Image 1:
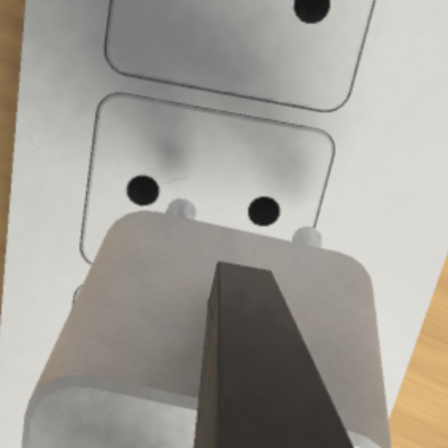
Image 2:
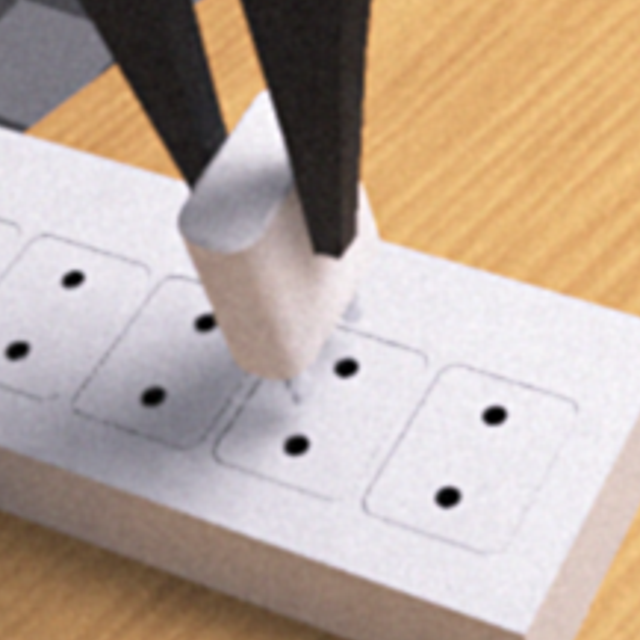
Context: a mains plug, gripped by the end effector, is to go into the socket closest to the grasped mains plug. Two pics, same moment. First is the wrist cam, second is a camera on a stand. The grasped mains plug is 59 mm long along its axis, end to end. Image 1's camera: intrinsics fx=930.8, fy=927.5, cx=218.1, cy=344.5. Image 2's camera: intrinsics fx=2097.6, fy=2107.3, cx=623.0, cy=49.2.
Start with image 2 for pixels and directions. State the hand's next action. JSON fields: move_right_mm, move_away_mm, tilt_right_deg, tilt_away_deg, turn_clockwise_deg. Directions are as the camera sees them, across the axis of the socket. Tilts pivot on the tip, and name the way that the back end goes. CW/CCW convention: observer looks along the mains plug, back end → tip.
{"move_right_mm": -3.6, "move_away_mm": -4.9, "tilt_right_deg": 3, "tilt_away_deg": 5, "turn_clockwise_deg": -1}

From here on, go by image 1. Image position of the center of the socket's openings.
(203, 201)

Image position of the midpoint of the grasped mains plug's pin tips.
(244, 224)

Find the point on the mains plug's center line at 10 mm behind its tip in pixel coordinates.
(240, 253)

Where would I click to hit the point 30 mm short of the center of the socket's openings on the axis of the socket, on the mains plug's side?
(203, 293)

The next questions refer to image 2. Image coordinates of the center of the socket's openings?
(322, 406)

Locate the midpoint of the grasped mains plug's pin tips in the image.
(328, 356)

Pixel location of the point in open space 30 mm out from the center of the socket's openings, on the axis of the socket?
(293, 302)

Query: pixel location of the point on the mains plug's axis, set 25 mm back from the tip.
(300, 279)

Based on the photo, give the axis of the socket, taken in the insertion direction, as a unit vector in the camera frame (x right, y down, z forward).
[0.07, 0.72, 0.69]

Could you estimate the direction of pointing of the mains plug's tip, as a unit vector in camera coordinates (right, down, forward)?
[0.10, 0.65, 0.75]

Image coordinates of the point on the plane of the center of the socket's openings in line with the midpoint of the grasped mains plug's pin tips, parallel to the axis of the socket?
(335, 380)

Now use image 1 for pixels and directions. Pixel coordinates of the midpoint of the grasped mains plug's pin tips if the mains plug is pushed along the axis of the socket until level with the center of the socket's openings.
(243, 204)
